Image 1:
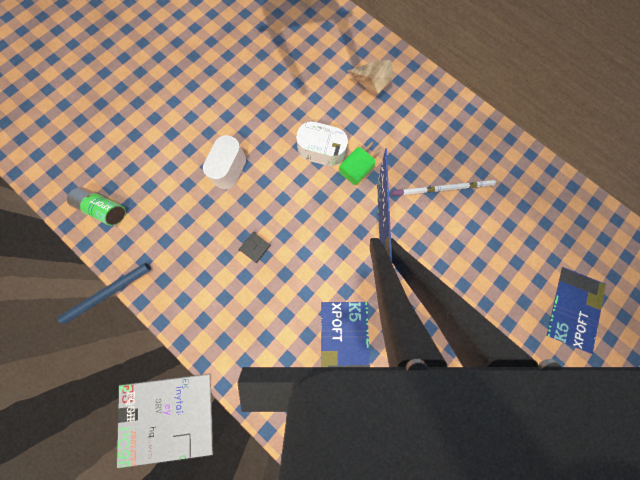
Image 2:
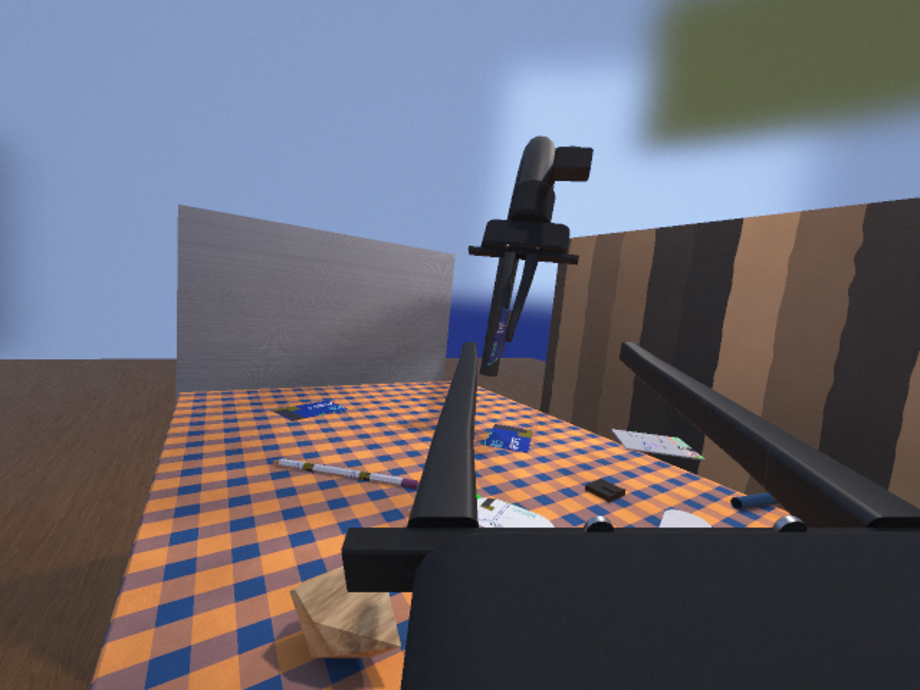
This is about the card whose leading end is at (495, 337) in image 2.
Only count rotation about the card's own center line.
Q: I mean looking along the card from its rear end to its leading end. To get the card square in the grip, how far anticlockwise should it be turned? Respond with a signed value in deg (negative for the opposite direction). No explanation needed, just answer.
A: -7
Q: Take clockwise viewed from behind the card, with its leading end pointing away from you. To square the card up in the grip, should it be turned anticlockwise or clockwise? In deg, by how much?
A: 7° clockwise
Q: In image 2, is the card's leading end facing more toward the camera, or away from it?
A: Toward
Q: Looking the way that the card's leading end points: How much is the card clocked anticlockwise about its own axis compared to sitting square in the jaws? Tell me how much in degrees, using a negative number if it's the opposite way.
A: +7
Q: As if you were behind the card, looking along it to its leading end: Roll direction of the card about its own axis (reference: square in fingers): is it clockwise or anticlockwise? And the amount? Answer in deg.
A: 7° anticlockwise
